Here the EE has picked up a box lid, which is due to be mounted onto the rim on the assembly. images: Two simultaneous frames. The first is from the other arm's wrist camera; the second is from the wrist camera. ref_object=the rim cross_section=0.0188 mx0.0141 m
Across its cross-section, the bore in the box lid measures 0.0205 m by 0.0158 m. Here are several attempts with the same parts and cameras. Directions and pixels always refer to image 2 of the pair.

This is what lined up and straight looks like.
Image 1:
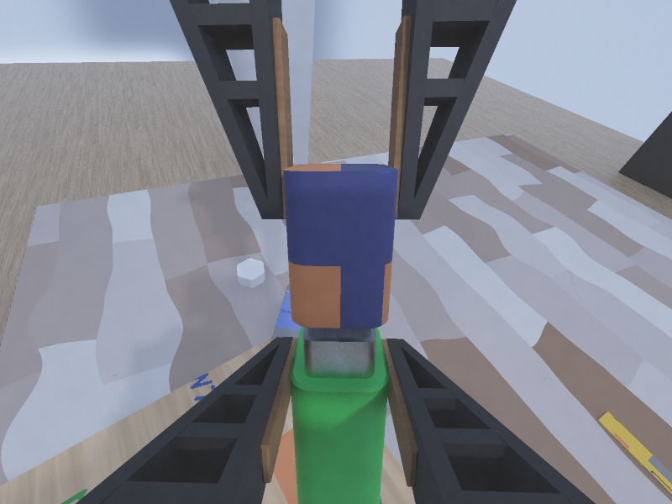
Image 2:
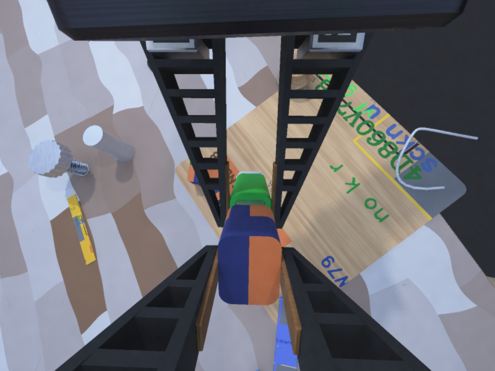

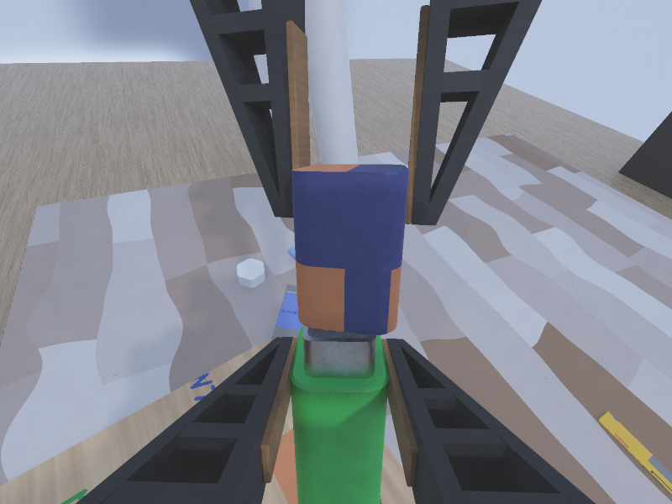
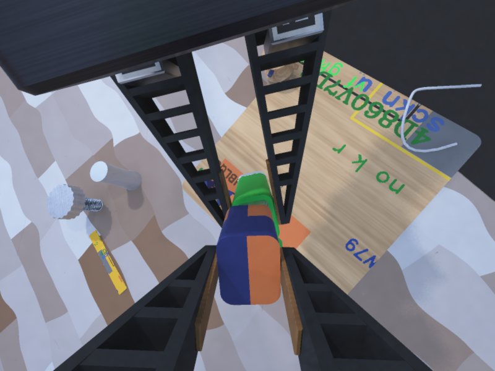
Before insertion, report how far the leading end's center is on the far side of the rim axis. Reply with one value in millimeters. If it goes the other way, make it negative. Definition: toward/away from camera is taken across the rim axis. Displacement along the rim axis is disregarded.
-0.7
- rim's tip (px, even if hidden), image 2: (256, 228)
